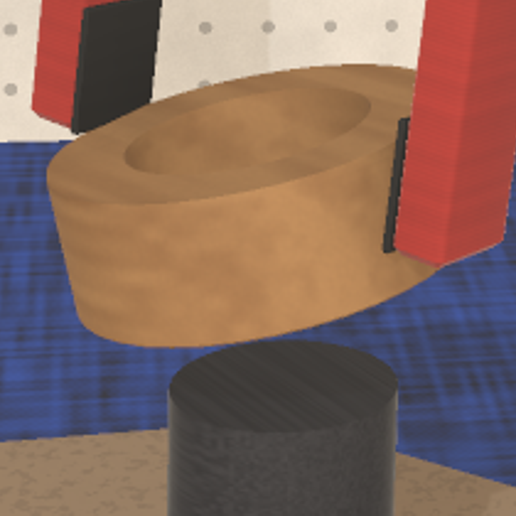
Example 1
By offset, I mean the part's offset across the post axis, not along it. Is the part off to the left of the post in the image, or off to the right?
It's off to the left.

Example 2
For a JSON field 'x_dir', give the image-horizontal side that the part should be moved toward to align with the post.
right

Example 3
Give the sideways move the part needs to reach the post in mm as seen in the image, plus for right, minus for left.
+1.2 mm

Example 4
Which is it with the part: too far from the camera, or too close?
Too far from the camera, 3.2 mm.

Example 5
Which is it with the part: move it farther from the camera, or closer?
Move it closer to the camera, 3.2 mm.

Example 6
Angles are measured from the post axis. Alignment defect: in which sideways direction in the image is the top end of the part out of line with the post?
Left

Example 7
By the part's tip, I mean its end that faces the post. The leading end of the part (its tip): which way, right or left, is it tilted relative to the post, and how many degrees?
Right, 12°

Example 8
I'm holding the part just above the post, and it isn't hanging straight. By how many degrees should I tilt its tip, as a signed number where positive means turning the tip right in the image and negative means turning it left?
-12°
